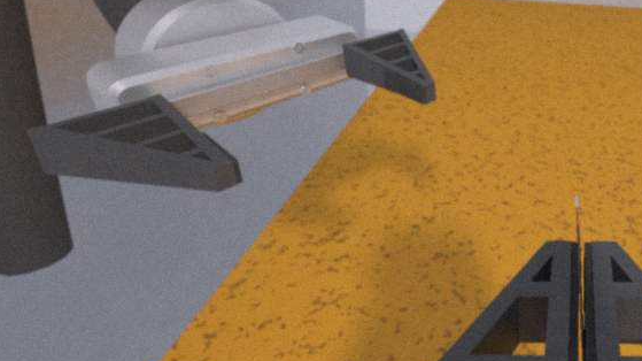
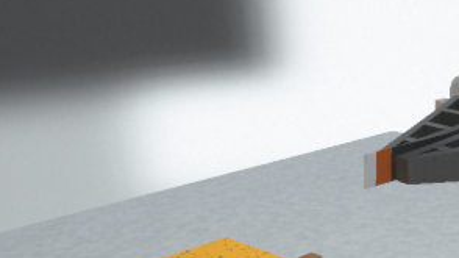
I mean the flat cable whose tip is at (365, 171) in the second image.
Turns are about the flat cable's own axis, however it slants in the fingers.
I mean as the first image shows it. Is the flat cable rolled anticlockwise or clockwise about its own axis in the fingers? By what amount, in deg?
Anticlockwise, 4.1°
